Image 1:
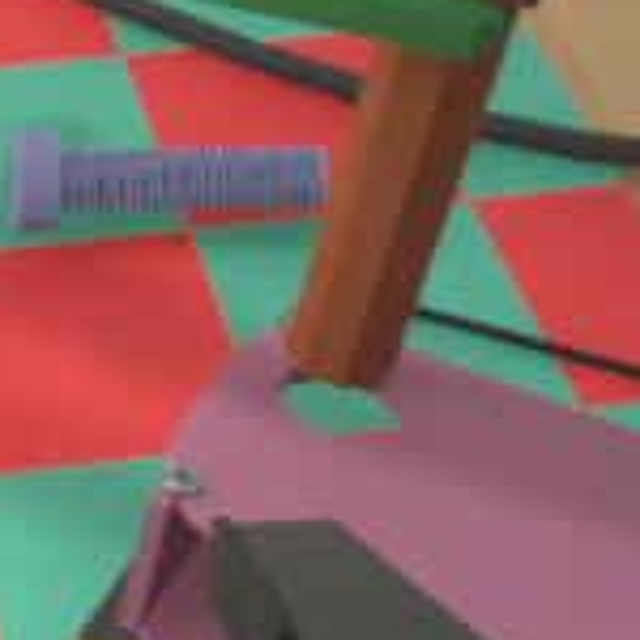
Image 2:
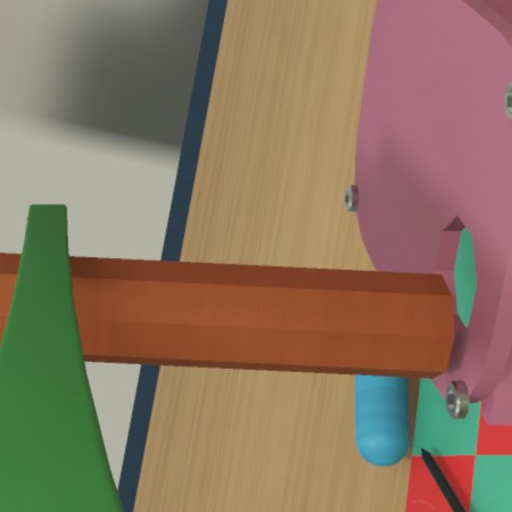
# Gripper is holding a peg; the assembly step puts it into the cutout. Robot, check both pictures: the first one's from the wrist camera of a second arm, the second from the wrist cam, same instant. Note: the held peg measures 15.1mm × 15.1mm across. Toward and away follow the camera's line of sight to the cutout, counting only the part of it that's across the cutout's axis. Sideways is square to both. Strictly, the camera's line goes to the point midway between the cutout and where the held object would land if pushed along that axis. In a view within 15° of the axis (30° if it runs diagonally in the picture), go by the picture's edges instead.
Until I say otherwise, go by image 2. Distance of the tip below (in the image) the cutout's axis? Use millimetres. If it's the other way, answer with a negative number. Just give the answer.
+7.8
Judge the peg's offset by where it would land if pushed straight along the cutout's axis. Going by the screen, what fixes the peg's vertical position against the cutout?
Bring it higher
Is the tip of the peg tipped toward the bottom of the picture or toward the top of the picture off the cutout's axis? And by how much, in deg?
down, 1.9 degrees
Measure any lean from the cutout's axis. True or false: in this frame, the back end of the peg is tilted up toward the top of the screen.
True
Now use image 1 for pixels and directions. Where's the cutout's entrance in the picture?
(342, 401)
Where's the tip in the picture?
(339, 356)
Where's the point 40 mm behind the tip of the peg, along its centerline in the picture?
(416, 122)
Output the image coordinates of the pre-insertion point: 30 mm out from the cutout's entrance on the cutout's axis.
(397, 226)
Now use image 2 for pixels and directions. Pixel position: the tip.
(437, 326)
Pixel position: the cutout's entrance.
(454, 276)
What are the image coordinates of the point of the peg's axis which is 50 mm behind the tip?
(112, 310)
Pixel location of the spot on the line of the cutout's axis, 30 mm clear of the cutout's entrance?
(259, 273)
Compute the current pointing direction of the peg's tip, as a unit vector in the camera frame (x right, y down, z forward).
[1.00, 0.05, 0.00]
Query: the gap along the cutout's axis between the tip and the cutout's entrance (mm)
2.6 mm
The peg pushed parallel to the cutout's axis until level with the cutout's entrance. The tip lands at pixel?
(453, 327)
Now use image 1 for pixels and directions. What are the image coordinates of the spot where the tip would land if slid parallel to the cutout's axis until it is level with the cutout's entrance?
(334, 370)
